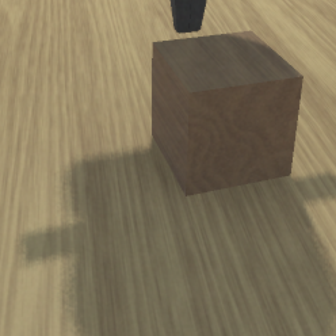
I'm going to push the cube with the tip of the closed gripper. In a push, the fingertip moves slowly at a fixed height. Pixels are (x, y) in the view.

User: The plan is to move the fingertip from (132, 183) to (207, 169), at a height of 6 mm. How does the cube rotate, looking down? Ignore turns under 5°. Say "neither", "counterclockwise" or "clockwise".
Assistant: counterclockwise
